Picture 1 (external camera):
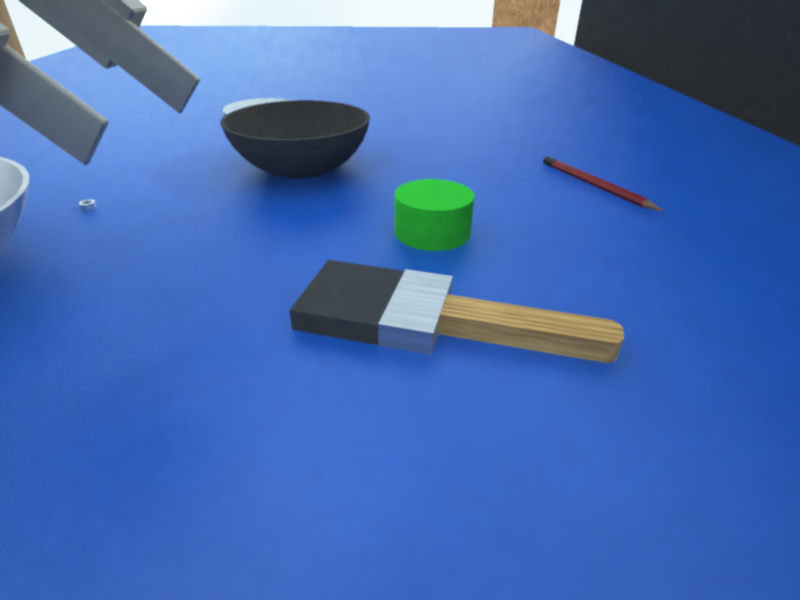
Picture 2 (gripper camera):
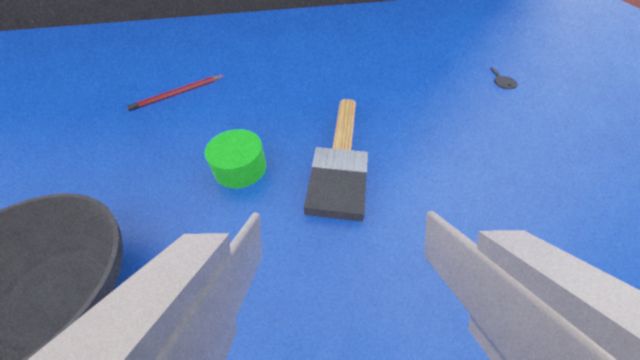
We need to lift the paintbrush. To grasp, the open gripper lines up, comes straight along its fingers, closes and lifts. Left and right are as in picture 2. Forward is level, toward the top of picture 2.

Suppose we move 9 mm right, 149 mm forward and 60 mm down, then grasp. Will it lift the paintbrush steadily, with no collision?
No.
